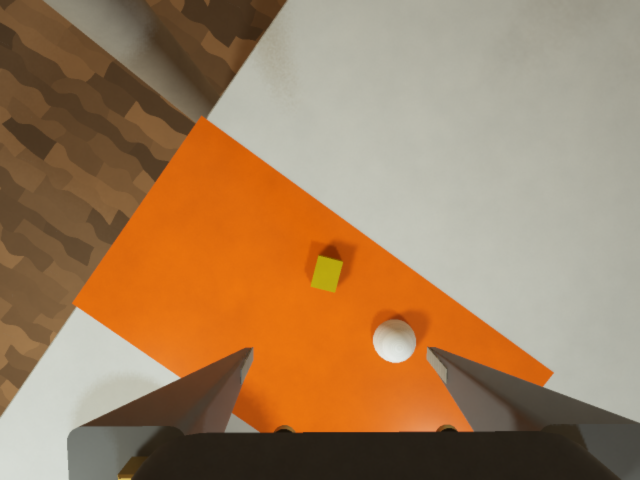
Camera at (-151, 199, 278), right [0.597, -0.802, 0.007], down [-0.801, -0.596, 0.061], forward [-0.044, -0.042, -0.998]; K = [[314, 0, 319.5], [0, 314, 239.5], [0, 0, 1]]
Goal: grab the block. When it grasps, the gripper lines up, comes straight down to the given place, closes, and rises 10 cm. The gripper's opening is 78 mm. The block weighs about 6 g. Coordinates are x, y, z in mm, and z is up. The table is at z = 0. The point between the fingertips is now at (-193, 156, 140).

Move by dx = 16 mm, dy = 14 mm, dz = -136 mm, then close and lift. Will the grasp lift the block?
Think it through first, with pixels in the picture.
Open fingertips: (283, 264) and (372, 264)
Their height above the table: 3 mm
Way in: clear.
The fingers overlap it by 8 mm from their tips.
Width at the pads: 23 mm
Once gripped, the pads press on it about 15° from head-on.
Weight: about 6 g
Center of mass: (326, 273), 7 mm horizontally from the middle of where it's gripped
The pads can hold that.
Answer: Yes

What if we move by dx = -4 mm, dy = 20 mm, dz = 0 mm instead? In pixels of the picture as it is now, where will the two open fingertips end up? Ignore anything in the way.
(212, 335) and (386, 334)

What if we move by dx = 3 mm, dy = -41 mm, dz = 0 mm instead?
(331, 401) and (502, 400)
